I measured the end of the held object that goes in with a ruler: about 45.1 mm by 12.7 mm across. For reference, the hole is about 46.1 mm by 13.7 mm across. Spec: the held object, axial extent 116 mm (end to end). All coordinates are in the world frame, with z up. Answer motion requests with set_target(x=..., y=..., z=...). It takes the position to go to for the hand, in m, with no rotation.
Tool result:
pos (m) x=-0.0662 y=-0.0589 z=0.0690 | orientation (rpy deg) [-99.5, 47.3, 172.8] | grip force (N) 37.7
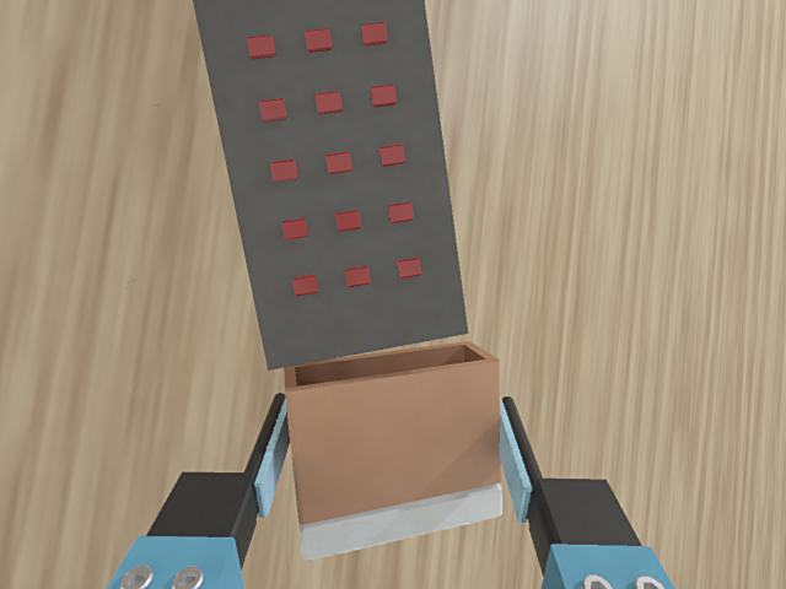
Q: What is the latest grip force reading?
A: 37.7 N
